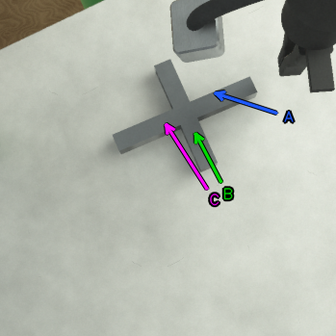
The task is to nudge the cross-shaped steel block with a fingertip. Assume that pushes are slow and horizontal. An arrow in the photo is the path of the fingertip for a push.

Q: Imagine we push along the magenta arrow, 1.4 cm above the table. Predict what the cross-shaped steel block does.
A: It slides, and turns clockwise by about 25° (seen from above).

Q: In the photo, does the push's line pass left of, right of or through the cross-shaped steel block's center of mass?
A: Left of it

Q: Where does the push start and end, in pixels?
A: From (206, 188) to (166, 124)
